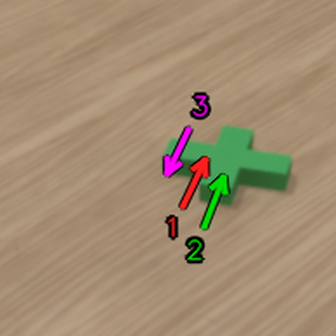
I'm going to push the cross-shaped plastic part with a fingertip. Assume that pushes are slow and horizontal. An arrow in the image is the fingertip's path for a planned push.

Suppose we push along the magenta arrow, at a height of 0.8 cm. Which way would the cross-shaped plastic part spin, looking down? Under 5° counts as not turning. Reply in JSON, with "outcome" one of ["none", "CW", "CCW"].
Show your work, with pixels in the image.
The push goes from (188, 129) to (167, 173).
In the image, it goes mostly down.
The center of mass is at (227, 164).
The push's line passes left of the center of mass.
Pushing down, left of the center of mass, turns it counterclockwise.
Answer: {"outcome": "CCW"}
